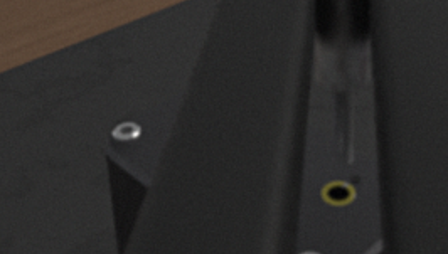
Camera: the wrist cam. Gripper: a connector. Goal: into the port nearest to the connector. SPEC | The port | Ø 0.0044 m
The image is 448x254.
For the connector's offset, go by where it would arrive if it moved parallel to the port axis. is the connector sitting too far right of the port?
yes

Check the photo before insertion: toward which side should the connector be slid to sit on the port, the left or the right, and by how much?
The left, 0.7 mm

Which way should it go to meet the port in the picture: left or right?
Left

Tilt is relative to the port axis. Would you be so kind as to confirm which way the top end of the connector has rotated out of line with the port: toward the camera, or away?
Away

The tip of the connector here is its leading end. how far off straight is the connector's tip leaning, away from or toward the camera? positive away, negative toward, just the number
-3°

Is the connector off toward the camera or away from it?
away

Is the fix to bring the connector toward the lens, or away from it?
Toward the lens, 2.2 mm.
